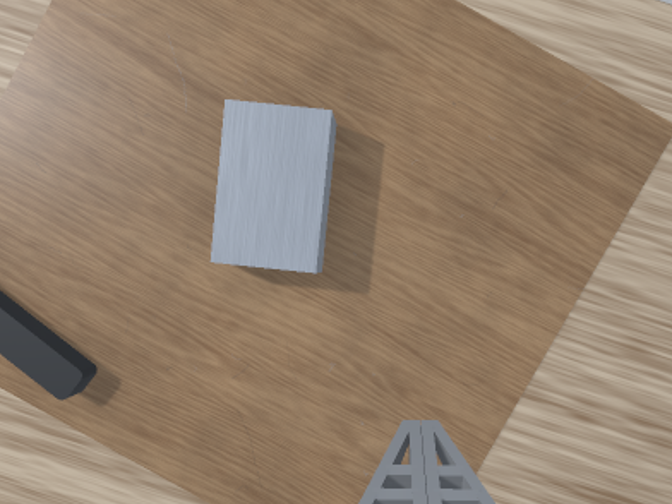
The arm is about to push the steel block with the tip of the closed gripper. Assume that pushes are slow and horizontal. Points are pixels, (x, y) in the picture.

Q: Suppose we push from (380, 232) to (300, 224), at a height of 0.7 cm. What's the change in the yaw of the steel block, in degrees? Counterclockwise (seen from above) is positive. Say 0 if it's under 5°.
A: -23
